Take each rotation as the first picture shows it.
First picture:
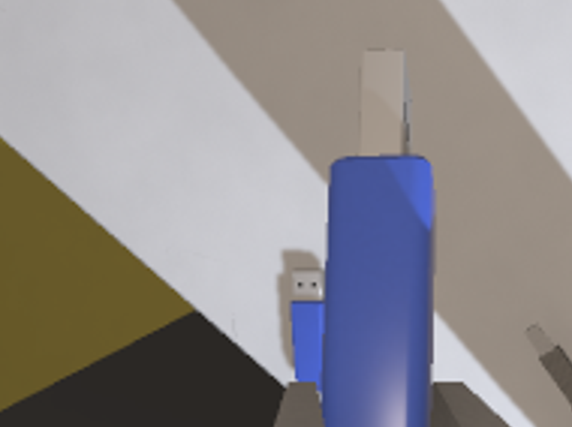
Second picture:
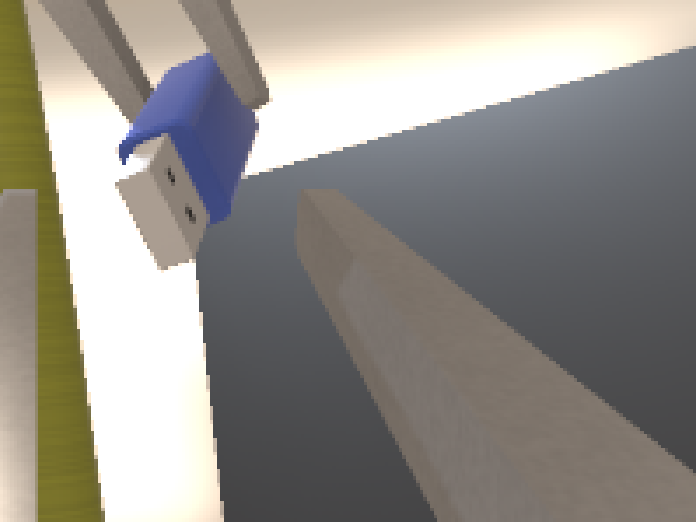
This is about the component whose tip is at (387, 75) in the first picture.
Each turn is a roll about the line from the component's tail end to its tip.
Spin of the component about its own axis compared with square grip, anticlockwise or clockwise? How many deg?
12° anticlockwise

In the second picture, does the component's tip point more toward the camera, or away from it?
toward
